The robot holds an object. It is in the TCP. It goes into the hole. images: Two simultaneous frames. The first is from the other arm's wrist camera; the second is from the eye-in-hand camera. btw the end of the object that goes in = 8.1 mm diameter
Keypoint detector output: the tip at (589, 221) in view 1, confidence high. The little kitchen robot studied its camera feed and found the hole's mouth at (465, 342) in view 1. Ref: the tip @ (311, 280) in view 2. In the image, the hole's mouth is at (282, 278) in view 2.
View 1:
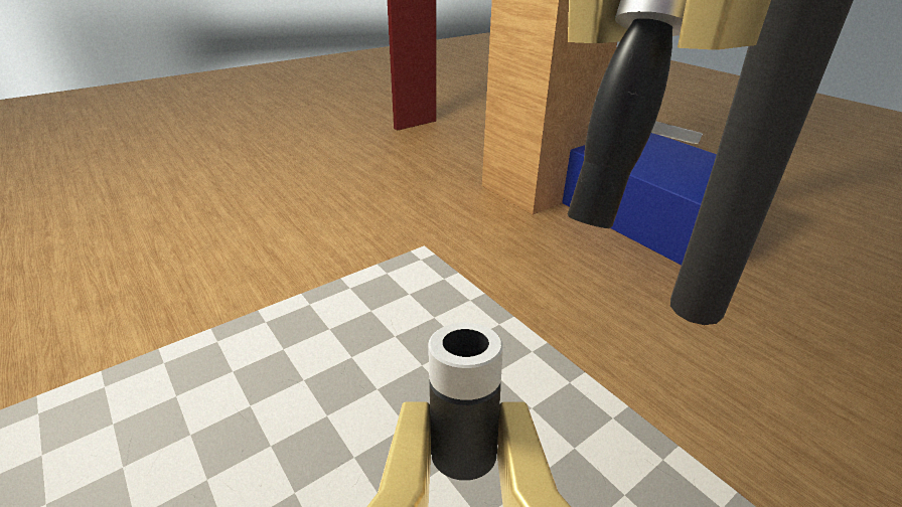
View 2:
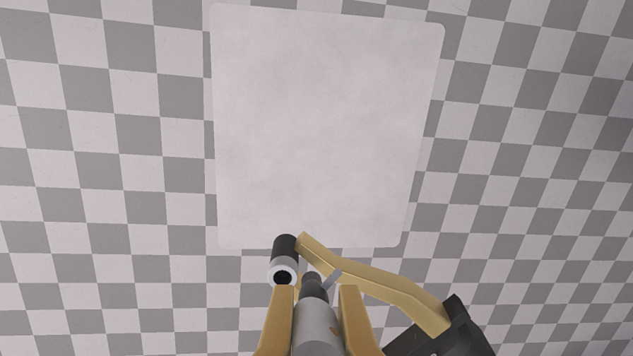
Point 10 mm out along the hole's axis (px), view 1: (466, 298)
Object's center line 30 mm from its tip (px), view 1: (646, 44)
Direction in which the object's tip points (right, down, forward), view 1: [-0.24, 0.94, 0.26]
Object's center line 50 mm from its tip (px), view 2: (318, 348)
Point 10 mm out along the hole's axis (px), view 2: (281, 291)
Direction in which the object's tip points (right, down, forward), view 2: [-0.05, -0.05, 1.00]
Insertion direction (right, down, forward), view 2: [-0.02, -0.34, 0.94]
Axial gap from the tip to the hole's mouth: 25 mm
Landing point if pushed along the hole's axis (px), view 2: (310, 247)
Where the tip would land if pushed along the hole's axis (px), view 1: (573, 337)
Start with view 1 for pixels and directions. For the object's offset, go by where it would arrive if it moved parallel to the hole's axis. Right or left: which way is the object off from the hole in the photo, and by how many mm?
Right, 21 mm
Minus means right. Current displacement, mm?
-21 mm
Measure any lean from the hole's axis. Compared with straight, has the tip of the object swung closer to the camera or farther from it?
closer
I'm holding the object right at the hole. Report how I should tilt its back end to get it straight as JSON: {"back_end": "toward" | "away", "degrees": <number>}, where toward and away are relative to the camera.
{"back_end": "toward", "degrees": 13}
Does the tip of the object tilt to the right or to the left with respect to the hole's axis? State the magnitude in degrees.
Left, 12°
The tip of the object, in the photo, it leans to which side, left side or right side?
left
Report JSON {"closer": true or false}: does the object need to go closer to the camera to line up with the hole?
{"closer": true}
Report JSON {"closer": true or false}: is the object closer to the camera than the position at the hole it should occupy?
{"closer": false}
